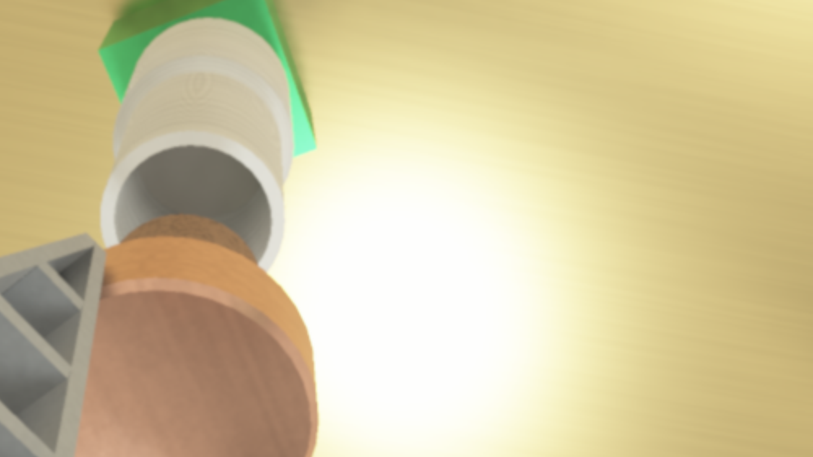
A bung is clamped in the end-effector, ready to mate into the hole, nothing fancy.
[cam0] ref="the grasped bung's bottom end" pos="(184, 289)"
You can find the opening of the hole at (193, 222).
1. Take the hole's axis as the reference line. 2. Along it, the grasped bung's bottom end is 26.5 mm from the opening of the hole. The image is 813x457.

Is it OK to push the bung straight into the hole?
Yes. It's lined up and straight, so push it straight in.

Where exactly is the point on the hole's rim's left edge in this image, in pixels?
(114, 211)

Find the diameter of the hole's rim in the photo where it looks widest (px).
158 px

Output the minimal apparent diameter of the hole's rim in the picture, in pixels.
148 px

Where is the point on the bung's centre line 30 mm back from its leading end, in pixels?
(168, 390)

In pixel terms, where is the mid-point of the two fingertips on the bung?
(179, 381)

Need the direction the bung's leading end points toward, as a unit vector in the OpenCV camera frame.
[0.02, -0.50, 0.87]

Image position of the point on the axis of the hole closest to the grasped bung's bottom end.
(184, 288)

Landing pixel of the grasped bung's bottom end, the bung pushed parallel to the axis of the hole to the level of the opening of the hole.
(193, 223)

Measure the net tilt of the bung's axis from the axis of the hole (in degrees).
0°
